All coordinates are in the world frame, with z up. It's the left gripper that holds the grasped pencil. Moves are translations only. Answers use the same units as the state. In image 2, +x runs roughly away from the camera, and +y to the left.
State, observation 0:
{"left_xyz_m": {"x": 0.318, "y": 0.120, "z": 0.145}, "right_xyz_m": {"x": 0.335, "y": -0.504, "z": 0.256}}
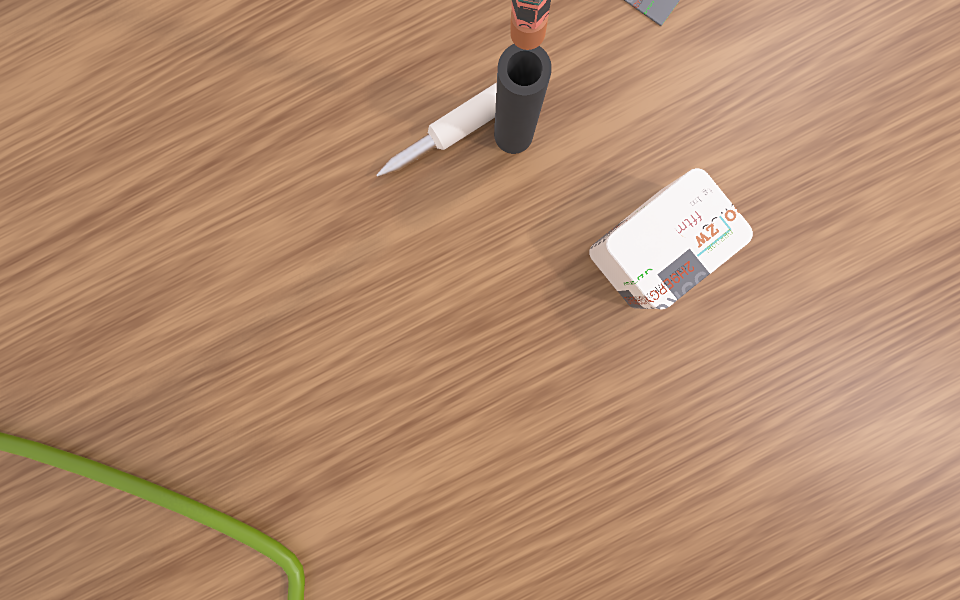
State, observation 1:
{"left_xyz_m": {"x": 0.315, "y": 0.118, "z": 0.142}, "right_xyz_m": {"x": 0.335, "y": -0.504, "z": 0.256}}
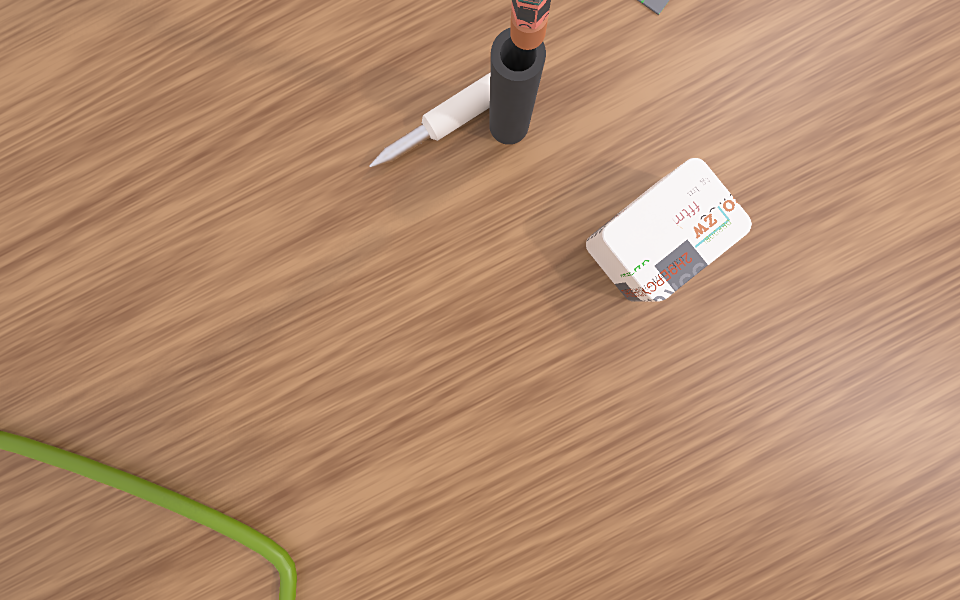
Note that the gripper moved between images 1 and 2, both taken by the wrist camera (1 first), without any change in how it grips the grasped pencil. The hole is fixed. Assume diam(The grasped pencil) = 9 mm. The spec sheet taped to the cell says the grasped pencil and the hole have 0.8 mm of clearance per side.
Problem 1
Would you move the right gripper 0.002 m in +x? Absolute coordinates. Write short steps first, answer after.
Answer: Now at {"x": 0.335, "y": -0.504, "z": 0.256}
Move by {"x": 0.002, "y": 0.000, "z": 0.000}
x: 0.335 + 0.002 = 0.337
y: -0.504 + 0.000 = -0.504
z: 0.256 + 0.000 = 0.256
So: {"x": 0.337, "y": -0.504, "z": 0.256}
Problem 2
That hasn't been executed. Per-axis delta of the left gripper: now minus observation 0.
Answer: {"x": -0.003, "y": -0.002, "z": -0.003}
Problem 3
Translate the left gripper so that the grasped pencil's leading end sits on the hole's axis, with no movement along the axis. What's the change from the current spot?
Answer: {"x": 0.004, "y": 0.001, "z": 0.000}
